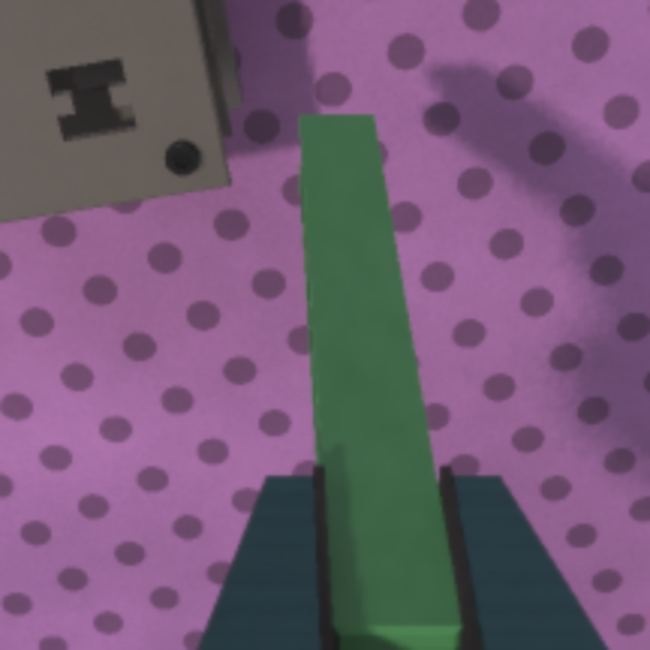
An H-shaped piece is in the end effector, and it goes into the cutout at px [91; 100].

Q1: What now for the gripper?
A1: Twist the H-shaped piece 10° counterclockwise, as seen from its tail end. Move the H-shaped piece 30.5 mm left and 2.6 mm farther from the camera. Then guide it straight in.
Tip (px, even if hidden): [336, 147]
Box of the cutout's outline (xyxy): [47, 59, 135, 140]
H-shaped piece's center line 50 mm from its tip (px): [361, 377]
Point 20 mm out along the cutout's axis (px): [76, 165]
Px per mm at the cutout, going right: 7.8
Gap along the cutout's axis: 16.0 mm
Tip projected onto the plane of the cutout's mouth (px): [329, 97]
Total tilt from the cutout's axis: 1°
